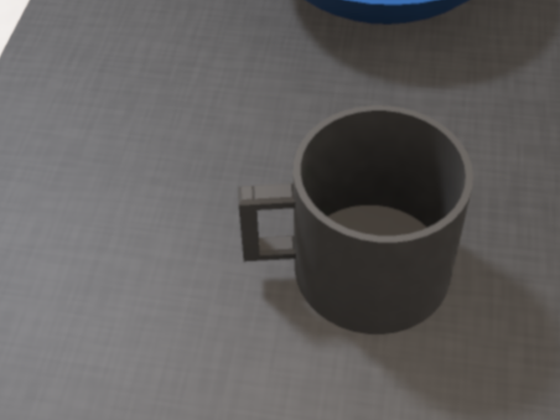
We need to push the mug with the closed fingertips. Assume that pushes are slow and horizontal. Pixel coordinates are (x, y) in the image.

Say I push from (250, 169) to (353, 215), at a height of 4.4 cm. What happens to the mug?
It slides along with almost no turn.
